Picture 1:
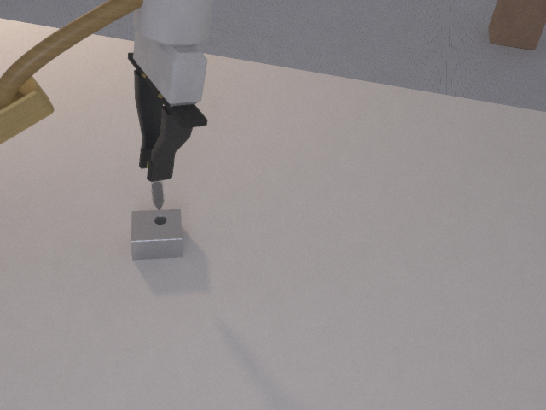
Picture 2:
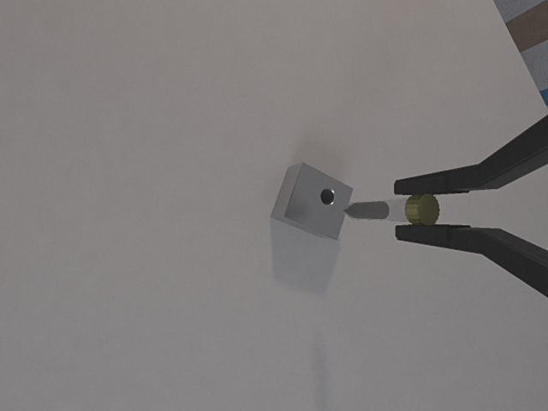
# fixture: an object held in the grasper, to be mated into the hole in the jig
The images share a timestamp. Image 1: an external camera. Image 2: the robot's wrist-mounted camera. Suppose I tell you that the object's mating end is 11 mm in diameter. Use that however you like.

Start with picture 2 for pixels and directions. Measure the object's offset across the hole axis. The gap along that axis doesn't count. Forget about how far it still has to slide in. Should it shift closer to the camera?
No

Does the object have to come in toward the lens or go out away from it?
out

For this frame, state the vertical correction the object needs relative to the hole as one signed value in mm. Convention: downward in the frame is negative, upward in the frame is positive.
+10 mm

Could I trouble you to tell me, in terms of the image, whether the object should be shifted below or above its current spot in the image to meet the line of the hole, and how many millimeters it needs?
Above, 10 mm
